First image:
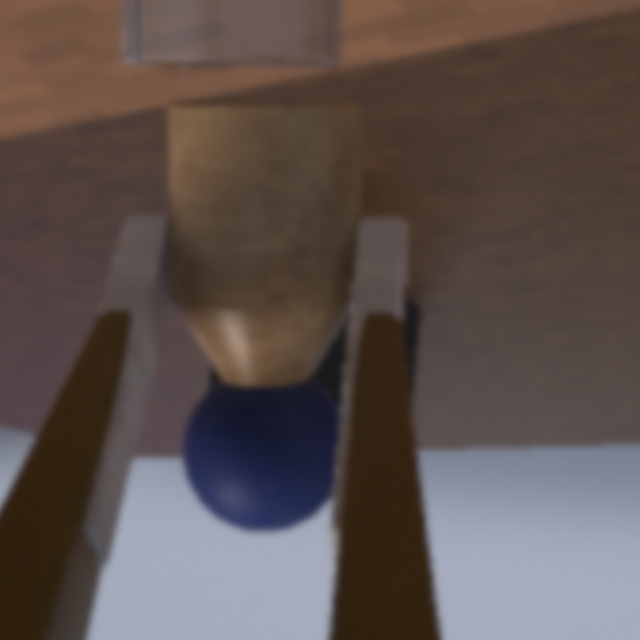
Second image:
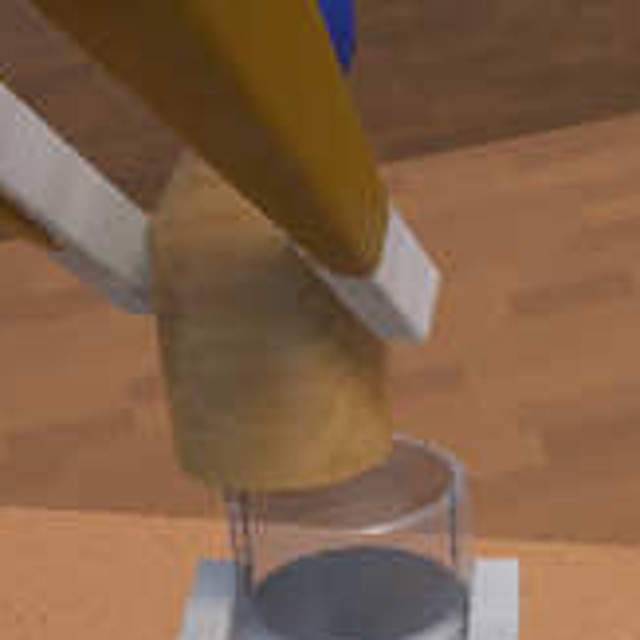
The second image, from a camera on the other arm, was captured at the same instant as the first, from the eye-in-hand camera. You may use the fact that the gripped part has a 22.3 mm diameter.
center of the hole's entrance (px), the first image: (233, 64)
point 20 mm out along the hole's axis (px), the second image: (333, 299)
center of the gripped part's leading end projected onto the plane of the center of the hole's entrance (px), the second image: (289, 490)
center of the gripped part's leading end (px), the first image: (266, 102)
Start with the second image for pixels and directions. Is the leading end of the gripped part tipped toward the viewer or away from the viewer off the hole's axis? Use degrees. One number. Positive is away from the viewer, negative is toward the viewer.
0.0
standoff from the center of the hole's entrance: 4.6 mm
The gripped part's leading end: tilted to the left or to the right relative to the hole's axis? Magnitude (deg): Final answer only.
left, 0.1 degrees
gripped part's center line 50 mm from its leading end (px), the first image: (266, 513)
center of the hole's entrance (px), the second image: (347, 478)
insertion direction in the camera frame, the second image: [-0.01, 0.88, 0.47]
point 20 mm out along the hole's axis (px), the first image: (234, 227)
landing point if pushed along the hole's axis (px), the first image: (265, 63)
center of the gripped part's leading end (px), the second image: (285, 450)
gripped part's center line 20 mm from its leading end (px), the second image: (267, 262)
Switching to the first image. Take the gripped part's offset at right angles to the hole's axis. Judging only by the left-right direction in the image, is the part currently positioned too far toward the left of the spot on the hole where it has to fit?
No
